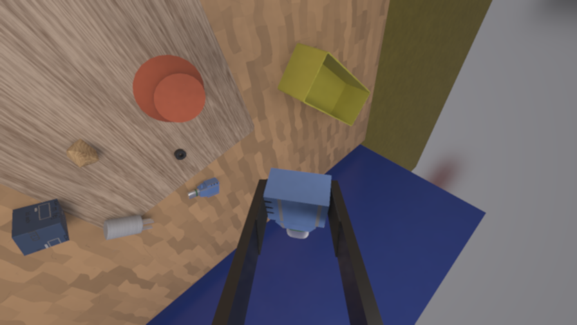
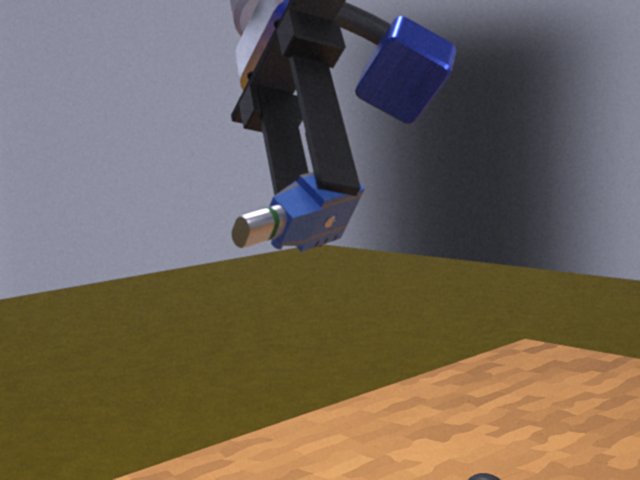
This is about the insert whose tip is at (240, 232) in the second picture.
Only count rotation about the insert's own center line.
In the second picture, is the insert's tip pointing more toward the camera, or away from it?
Toward
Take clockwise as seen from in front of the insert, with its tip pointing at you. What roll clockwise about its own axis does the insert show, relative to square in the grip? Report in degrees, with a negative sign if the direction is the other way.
-8
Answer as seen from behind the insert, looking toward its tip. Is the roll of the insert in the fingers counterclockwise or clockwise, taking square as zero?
Clockwise
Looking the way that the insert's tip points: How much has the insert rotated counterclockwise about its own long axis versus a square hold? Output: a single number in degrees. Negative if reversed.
-8
